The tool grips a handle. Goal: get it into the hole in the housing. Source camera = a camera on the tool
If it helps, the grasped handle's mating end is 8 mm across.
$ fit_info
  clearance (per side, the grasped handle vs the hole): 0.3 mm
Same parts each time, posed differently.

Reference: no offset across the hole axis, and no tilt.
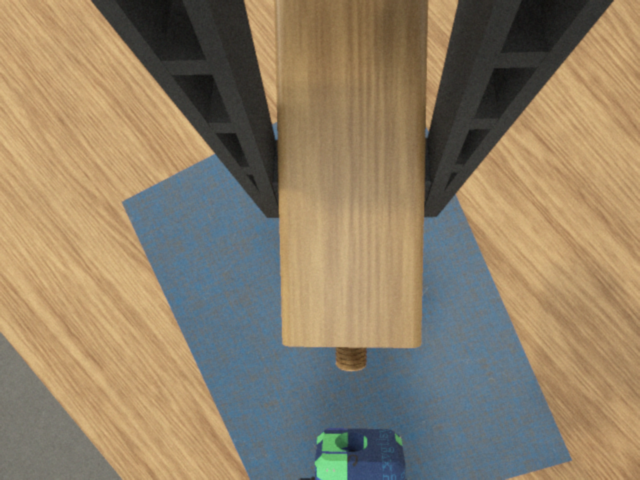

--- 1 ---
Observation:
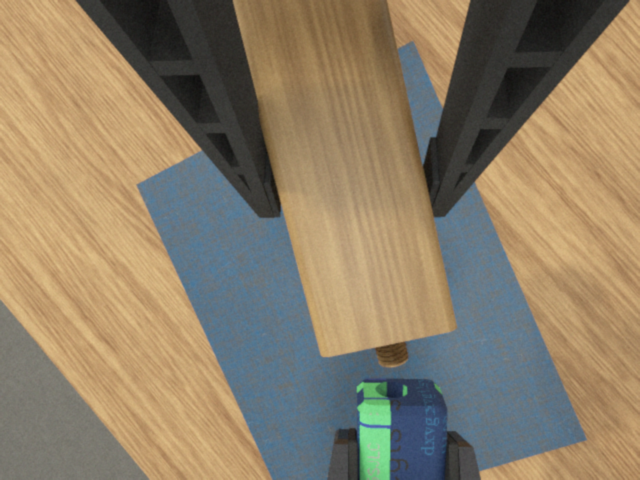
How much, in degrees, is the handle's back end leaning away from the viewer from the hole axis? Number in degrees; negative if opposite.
-2

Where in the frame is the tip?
(393, 360)

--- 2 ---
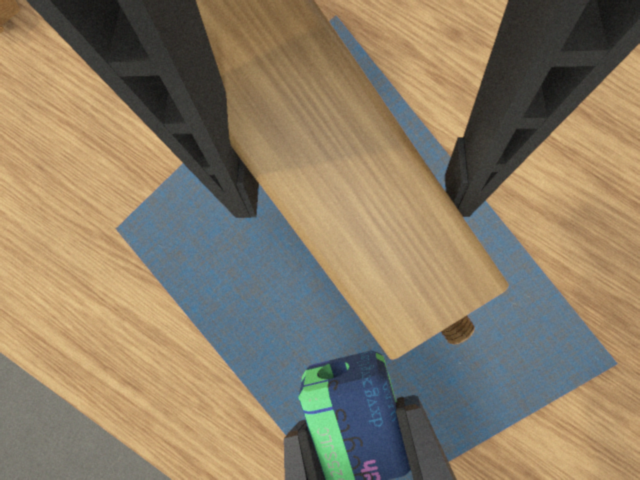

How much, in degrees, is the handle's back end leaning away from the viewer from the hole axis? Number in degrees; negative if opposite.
-1

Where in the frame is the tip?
(461, 334)
